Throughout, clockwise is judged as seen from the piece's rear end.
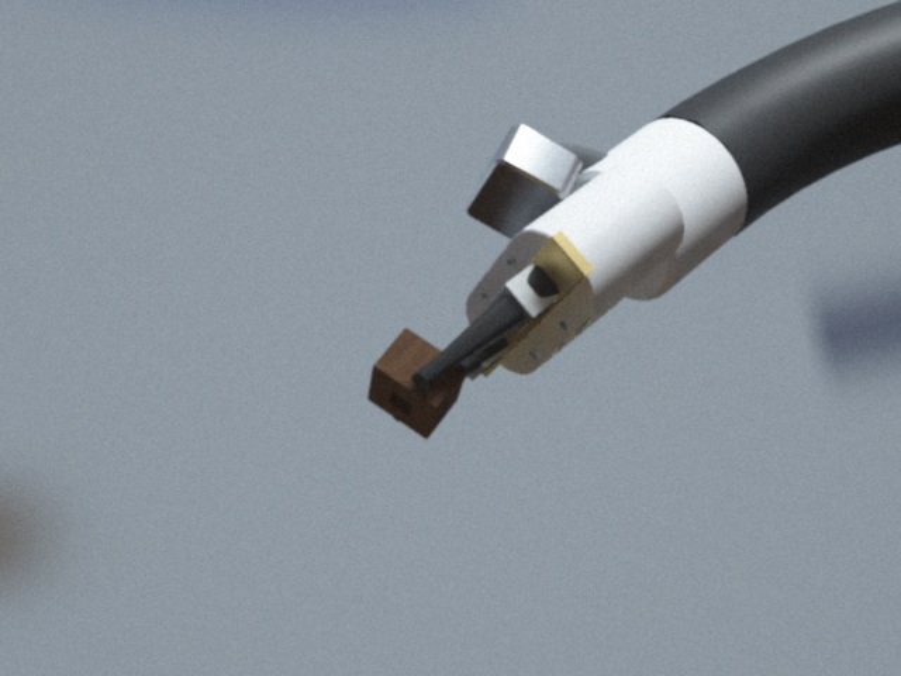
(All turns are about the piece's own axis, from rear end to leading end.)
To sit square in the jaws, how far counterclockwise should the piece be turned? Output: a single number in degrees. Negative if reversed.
+11.2

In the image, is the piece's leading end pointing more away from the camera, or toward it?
toward
